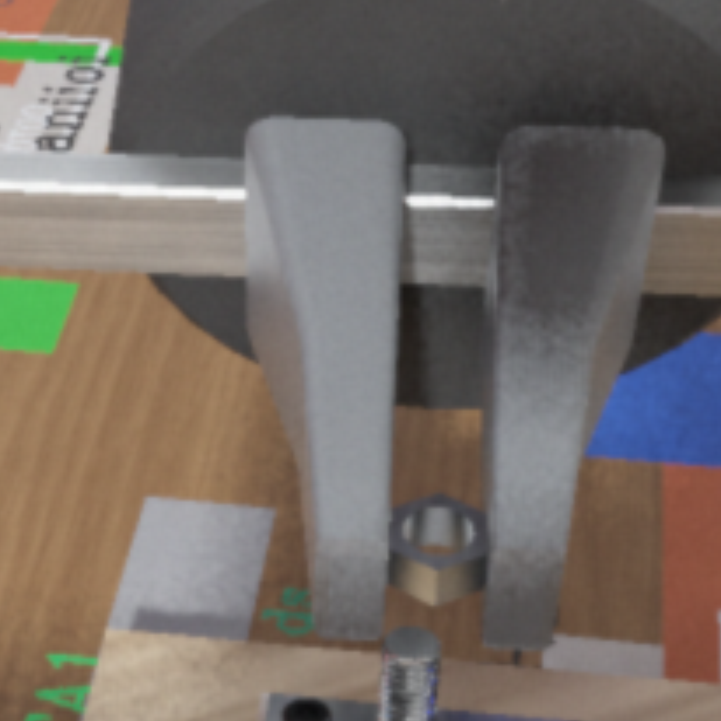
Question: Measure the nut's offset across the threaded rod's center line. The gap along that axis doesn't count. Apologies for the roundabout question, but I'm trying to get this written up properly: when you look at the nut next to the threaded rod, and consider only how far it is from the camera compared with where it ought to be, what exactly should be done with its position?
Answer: Move it closer to the camera
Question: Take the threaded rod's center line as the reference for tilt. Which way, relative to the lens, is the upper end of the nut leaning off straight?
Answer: Toward the lens
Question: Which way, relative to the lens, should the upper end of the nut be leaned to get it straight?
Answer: Away from the lens
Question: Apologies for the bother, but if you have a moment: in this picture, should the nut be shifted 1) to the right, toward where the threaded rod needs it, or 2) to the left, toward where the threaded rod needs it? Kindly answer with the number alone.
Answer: 2
